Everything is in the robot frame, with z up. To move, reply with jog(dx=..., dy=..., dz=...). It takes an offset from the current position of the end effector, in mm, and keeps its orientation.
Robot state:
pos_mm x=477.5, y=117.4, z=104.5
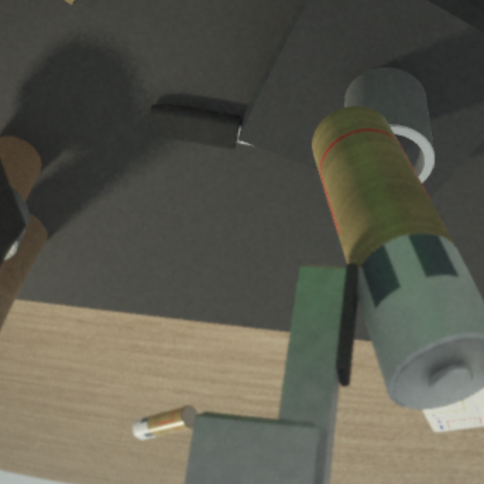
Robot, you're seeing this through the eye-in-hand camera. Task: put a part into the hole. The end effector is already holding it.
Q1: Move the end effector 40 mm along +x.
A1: jog(dx=40.0, dy=0.0, dz=0.0)
